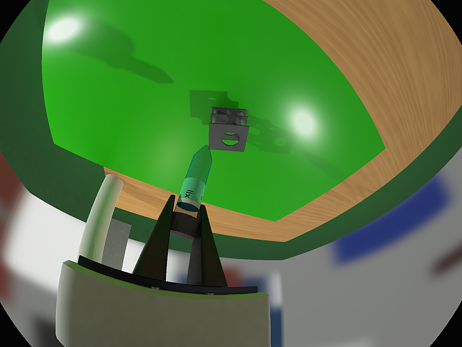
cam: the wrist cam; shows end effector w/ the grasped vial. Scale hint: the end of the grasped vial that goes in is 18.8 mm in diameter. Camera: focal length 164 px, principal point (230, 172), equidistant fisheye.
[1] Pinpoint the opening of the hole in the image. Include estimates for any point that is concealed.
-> (230, 139)

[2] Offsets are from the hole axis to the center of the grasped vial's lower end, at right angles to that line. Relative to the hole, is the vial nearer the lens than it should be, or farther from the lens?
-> Nearer

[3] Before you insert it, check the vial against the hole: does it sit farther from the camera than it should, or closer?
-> Closer

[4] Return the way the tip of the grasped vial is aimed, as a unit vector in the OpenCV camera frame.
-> [0.16, -0.81, 0.56]

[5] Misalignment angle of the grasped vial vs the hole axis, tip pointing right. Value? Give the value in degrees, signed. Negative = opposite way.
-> 8.4

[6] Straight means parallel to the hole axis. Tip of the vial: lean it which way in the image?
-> Left

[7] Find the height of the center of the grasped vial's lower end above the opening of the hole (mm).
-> 32 mm

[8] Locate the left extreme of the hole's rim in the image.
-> (221, 138)

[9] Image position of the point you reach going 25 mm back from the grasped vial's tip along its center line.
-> (200, 165)

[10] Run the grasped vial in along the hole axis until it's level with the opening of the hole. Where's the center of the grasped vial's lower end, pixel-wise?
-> (209, 128)

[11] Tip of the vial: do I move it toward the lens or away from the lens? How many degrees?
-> Away from the lens, 6.3°

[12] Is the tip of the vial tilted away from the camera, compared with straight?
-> No

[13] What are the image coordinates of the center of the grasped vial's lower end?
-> (207, 146)

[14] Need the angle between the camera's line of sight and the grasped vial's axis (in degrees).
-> 49.0°

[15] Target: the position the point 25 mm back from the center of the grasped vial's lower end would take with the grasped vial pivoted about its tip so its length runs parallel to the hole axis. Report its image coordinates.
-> (204, 164)
